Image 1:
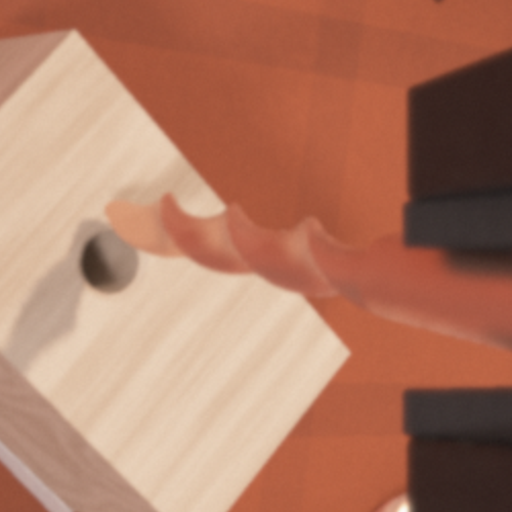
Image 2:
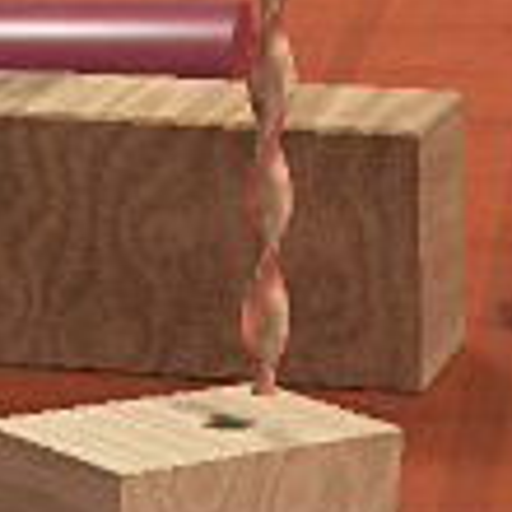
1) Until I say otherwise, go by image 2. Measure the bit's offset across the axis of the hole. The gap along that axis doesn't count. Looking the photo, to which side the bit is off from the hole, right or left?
Right

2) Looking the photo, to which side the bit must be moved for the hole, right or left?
Left

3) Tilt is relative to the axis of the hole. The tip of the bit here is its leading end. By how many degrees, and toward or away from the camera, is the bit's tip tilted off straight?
9 degrees, toward the camera.

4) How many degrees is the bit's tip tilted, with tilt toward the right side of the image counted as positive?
3°

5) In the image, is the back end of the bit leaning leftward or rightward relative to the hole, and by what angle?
Leftward, 3°

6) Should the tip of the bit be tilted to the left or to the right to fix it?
The tip should be tilted to the left.
